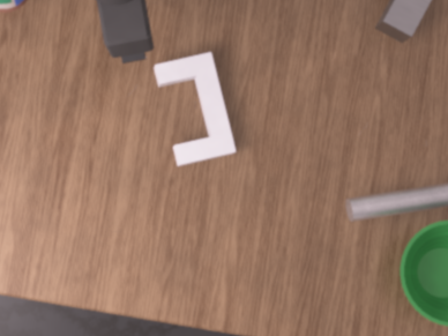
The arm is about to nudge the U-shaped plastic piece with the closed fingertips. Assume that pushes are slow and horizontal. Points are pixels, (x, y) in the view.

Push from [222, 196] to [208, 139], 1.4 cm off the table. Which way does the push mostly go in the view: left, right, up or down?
up

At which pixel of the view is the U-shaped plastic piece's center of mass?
[200, 107]

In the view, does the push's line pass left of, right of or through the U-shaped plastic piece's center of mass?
Through it

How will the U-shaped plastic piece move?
It slides along with almost no turn.
